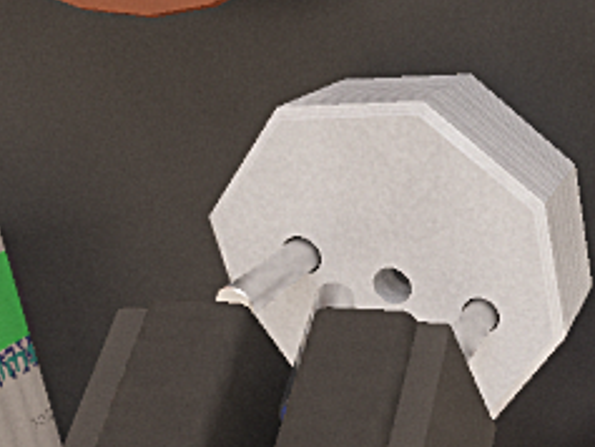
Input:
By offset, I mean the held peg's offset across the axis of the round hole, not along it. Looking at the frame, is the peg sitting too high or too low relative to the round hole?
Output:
Too high
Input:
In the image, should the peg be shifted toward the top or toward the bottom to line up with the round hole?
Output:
Toward the bottom
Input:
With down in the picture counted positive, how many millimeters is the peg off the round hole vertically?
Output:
-5 mm
